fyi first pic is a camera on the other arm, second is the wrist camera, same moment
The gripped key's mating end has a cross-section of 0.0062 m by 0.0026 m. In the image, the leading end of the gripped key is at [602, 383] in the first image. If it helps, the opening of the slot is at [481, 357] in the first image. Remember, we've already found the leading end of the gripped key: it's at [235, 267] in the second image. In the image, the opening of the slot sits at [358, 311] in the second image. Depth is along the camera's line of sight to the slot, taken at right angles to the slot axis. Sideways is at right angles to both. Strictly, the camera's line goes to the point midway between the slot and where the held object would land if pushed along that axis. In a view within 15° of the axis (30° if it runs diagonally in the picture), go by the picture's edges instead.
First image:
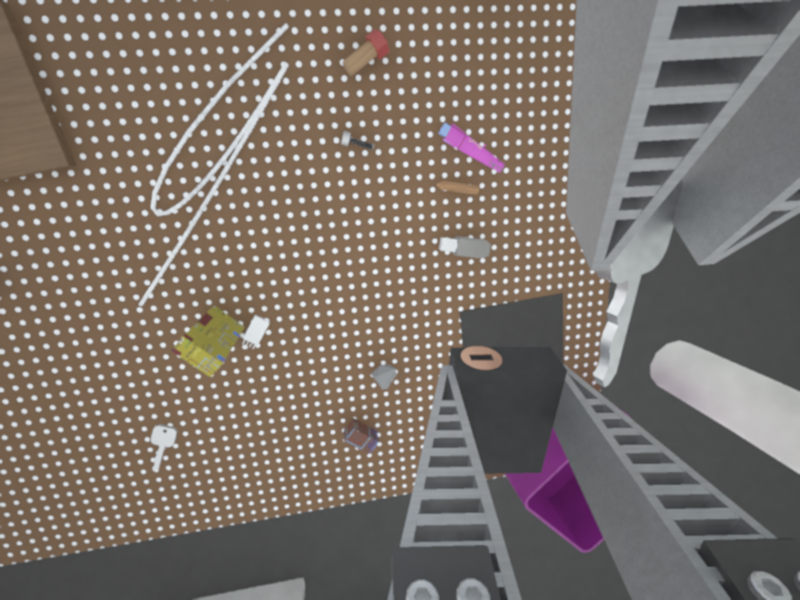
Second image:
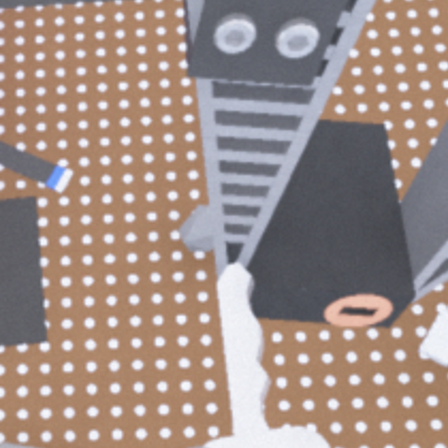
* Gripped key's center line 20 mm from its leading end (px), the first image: [617, 317]
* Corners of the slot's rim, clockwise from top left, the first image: [468, 354], [491, 354], [494, 360], [471, 360]
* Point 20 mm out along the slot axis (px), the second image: [371, 406]
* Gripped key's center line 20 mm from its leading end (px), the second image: [248, 371]
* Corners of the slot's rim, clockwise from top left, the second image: [343, 305], [379, 308], [372, 316], [337, 314]
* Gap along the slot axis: 2.7 mm
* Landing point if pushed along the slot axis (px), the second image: [234, 254]
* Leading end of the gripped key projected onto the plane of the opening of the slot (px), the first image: [599, 391]
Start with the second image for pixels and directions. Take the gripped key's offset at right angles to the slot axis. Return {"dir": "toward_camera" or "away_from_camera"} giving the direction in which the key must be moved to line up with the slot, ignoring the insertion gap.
{"dir": "away_from_camera"}
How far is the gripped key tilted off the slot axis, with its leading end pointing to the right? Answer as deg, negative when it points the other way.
-3
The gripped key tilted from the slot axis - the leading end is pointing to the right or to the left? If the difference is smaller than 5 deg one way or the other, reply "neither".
neither
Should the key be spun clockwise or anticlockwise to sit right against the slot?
clockwise
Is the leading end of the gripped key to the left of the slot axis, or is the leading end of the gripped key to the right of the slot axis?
Left
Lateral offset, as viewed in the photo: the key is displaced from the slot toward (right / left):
Left
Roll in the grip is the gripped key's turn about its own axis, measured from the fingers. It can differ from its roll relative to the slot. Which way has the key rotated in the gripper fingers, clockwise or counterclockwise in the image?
Counterclockwise
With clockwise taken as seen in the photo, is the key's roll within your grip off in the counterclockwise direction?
Yes
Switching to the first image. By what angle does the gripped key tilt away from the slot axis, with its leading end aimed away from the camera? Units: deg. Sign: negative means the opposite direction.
2
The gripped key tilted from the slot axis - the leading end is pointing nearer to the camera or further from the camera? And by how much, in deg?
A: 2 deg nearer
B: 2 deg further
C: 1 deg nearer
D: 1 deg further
B
